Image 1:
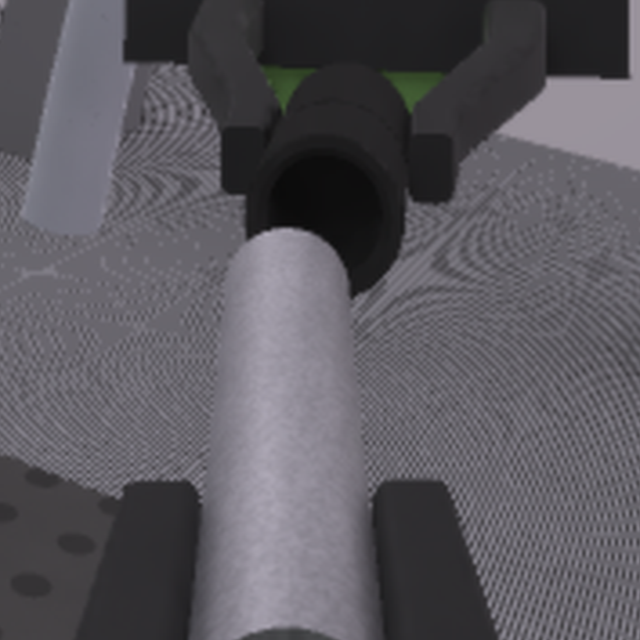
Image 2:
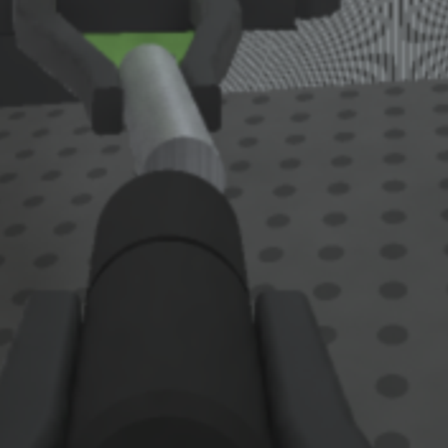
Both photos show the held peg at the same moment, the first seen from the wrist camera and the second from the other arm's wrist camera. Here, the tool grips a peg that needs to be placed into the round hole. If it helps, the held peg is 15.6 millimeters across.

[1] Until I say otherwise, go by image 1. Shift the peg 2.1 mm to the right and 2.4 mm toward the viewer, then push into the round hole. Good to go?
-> No. Swing the peg's rear end 7 degrees to the left and 3 degrees toward the viewer, pivoting on its tip. Then make that move, and slide it straight in.
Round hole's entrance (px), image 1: (323, 218)
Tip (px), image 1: (286, 292)
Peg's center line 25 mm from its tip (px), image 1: (286, 397)
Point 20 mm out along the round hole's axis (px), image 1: (311, 266)
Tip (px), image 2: (182, 180)
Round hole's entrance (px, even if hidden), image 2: (167, 241)
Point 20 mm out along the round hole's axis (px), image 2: (167, 183)
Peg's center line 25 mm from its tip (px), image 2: (168, 135)
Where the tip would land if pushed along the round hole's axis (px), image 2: (185, 252)
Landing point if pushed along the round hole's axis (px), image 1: (304, 229)

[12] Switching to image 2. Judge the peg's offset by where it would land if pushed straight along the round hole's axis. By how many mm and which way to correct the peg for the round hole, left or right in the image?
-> 2.7 mm left

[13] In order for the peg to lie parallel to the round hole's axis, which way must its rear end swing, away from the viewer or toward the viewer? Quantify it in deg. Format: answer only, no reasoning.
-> 5 degrees toward
